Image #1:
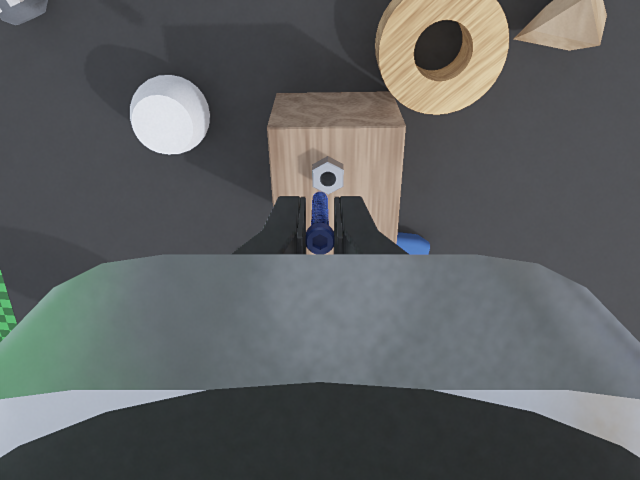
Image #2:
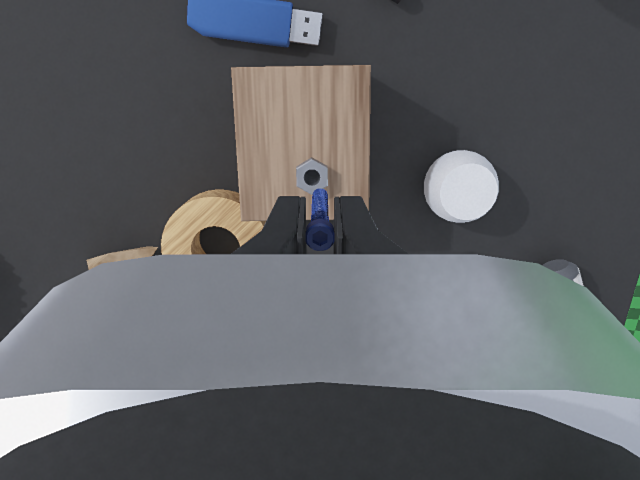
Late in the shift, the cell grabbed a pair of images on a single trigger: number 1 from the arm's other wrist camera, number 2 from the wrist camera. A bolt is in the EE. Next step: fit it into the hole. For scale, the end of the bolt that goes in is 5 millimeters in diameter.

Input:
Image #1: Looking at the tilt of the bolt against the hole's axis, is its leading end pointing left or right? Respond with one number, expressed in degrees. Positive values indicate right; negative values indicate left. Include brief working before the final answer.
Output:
Leading end at (320, 198)
30 mm back along its center line: (320, 237)
If it were straight, that would be at (319, 251)
The difference has a component of 0.9 px right
At about 3.81 px/mm, that's 0.9 / 3.81 = 0.2 mm
Its tail end leans asin(0.2 / 30) = 0° that way
Final answer: 0

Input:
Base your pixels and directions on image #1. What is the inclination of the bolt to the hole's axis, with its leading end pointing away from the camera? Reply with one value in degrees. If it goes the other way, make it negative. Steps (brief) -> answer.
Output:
If it were straight, the bolt would be seen about 28° from end-on
It's seen about 20° from end-on
Its tail end leans 28 - 20 = 8° closer to the camera, so its leading end points farther from the camera
Final answer: 8

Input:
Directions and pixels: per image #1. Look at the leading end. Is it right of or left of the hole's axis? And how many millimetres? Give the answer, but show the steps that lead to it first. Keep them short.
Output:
Leading end at (320, 198), hole at (328, 179)
Gap along the axis ≈ 19.2 mm
Pushed straight in, it lands at (320, 172)
Its miss has a component of 7.6 px left
Scale that way ≈ 2.87 px/mm
Offset = 7.6 / 2.87 = 2.6 mm
Final answer: left, 2.6 mm

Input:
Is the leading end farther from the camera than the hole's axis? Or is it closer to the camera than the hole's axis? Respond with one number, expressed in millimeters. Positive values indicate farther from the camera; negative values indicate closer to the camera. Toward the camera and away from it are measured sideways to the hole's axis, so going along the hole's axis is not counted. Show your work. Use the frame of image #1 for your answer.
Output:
Leading end at (320, 198), hole at (328, 179)
Gap along the axis ≈ 19.2 mm
Pushed straight in, it lands at (320, 172)
Its miss has a component of 6.3 px closer to the camera
Scale that way ≈ 2.62 px/mm
Offset = 6.3 / 2.62 = 2.4 mm
Final answer: -2.4
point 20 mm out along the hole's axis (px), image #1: (328, 206)
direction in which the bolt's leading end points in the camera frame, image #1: [0.00, -0.42, 0.91]
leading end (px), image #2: (319, 195)
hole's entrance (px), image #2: (311, 177)
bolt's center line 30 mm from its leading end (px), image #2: (319, 234)
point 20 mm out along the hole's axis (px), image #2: (311, 188)
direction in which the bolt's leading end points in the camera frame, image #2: [0.00, -0.42, 0.91]
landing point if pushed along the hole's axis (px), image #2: (319, 184)

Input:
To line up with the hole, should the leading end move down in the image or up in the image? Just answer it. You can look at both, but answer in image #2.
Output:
up
